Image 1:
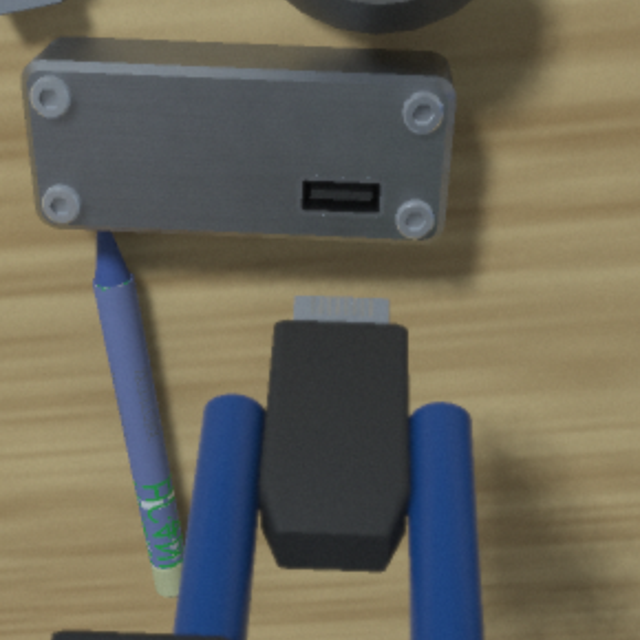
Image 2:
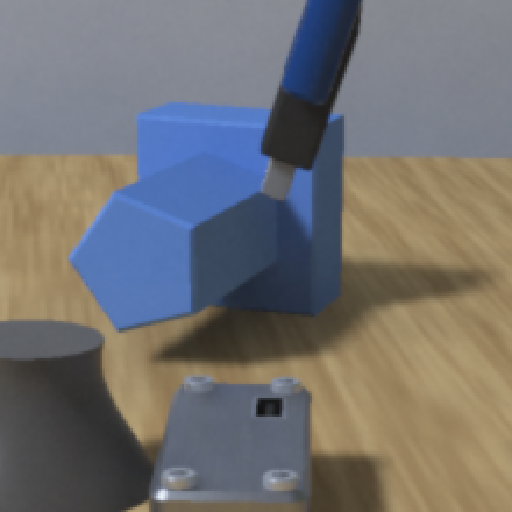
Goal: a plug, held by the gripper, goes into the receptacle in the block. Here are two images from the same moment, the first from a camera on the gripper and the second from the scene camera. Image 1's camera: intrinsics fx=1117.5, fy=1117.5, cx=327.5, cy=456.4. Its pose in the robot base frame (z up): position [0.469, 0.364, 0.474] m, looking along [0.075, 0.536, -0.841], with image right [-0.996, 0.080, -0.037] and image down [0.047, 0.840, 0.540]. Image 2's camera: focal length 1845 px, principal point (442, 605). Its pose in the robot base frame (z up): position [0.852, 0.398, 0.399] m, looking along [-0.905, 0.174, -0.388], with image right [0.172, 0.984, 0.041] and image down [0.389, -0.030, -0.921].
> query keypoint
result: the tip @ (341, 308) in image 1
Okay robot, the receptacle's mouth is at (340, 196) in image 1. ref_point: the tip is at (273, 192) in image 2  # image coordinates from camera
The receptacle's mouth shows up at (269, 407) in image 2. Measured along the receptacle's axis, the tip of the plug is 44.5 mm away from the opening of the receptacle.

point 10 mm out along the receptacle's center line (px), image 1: (339, 217)
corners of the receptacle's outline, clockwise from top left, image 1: (302, 180), (380, 183), (379, 213), (301, 210)
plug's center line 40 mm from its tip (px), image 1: (332, 542)
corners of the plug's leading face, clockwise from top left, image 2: (261, 182), (285, 190), (284, 202), (260, 193)
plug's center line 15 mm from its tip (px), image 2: (297, 120)
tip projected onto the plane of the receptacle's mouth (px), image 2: (272, 405)
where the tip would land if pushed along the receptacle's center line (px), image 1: (348, 200)
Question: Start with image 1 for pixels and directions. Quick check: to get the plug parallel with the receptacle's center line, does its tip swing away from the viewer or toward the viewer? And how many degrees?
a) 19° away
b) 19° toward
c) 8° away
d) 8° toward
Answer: a
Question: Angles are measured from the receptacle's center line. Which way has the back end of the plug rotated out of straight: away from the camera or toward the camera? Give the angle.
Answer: Away from the camera, 19°
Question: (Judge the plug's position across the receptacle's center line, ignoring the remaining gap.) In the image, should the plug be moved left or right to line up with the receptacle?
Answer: Left
